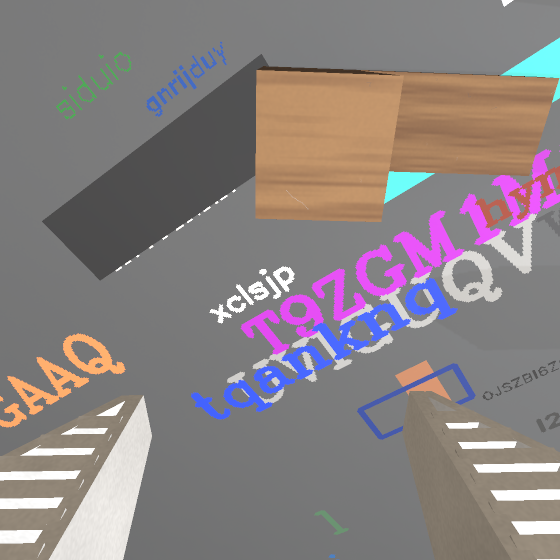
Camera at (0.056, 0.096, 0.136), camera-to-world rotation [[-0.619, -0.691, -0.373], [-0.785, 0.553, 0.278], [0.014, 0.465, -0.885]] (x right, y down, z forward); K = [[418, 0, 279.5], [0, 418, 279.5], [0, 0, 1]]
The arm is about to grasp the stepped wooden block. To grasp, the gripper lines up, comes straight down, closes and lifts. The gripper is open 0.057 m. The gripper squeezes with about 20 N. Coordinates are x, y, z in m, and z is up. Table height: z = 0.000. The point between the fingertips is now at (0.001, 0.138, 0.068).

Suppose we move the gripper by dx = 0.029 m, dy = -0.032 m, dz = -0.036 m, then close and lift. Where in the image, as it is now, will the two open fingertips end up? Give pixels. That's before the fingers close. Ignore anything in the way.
(189, 180) and (417, 178)

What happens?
It's held firmly, and lifts cleanly.

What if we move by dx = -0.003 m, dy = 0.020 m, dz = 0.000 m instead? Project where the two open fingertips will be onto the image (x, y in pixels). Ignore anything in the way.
(97, 461) and (338, 458)

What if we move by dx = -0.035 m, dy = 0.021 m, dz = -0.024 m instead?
(203, 453) and (383, 451)

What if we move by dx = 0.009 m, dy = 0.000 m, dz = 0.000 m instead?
(116, 391) and (383, 387)

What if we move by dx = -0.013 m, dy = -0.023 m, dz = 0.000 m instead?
(267, 400) and (529, 396)

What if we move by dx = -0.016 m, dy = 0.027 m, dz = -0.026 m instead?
(148, 422) and (333, 419)
